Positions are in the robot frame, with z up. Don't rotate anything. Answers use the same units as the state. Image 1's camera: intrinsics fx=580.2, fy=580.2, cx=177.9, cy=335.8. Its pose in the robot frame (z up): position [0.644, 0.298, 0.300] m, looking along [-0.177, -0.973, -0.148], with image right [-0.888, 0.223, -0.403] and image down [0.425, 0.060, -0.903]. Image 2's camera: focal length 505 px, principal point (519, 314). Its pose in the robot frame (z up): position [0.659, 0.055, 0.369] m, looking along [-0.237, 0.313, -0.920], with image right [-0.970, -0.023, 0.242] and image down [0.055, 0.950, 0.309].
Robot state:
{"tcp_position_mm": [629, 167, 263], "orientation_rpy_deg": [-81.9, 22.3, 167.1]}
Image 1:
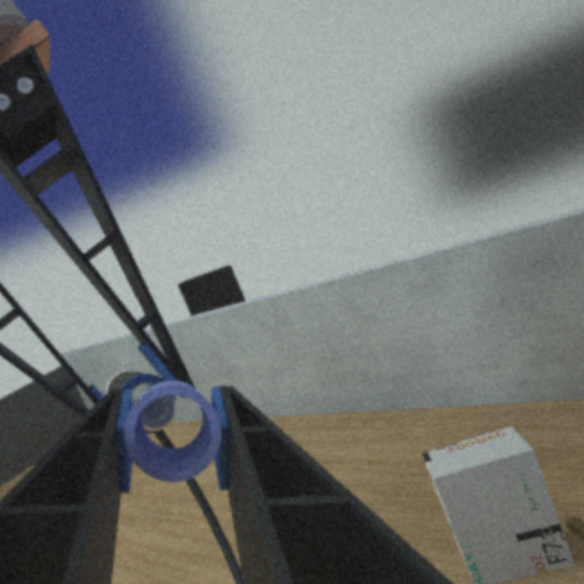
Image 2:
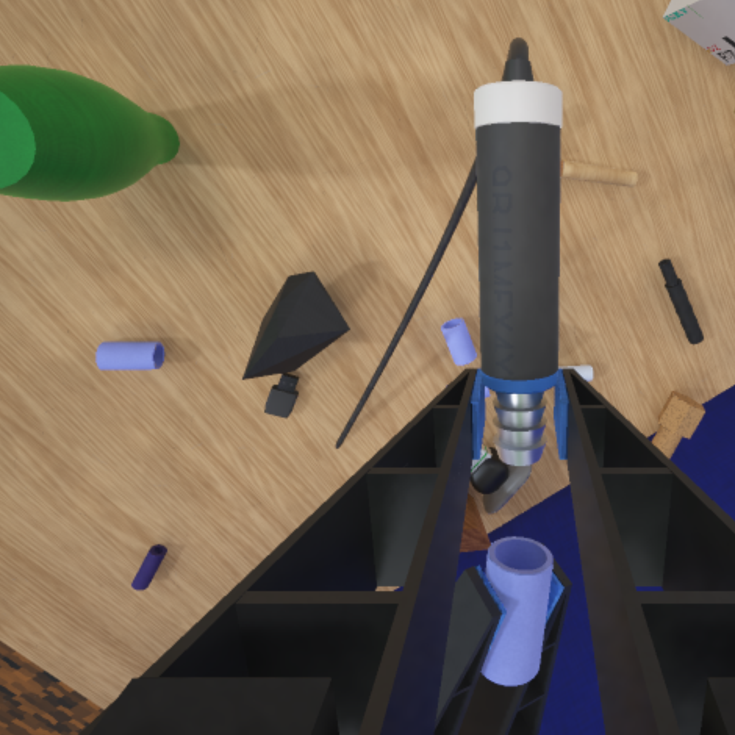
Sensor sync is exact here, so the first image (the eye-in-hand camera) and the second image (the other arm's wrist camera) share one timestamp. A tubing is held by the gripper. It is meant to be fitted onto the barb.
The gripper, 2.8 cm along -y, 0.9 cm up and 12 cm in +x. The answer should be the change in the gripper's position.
[120, -28, 9]
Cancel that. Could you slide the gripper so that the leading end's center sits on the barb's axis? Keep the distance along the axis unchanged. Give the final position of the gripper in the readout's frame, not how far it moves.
[629, 167, 263]
